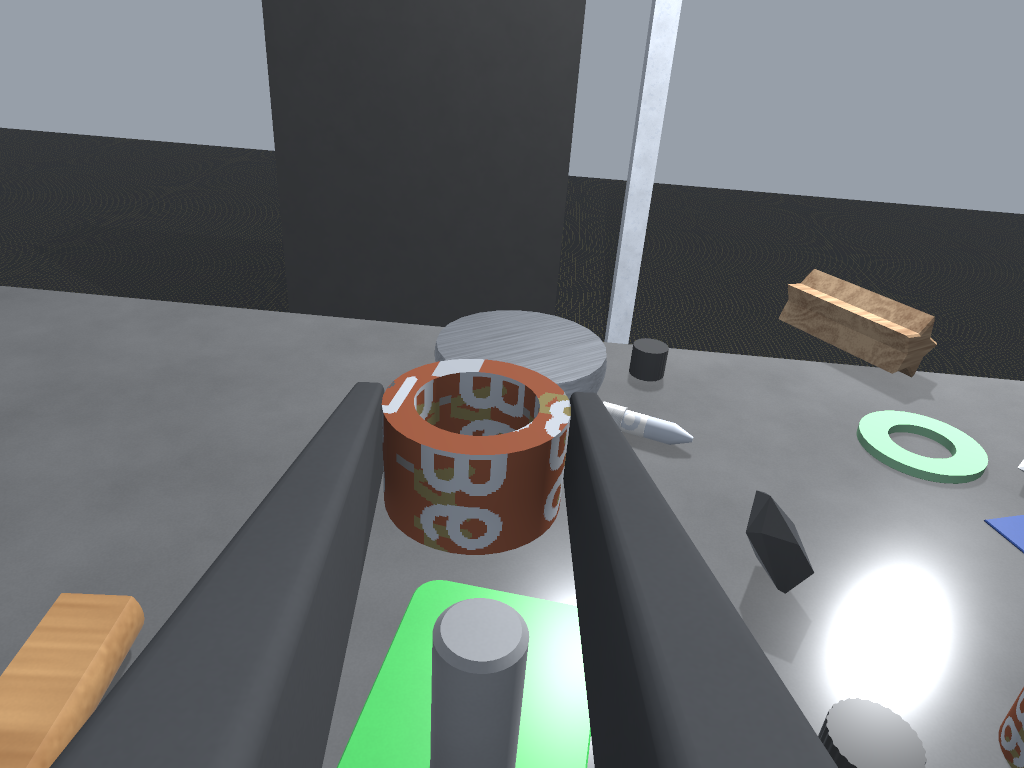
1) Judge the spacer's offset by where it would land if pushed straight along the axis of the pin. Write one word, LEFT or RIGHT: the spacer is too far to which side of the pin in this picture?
LEFT

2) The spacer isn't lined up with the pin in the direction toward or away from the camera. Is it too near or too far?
Too near

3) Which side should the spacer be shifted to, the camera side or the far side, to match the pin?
The far side, 5 mm.
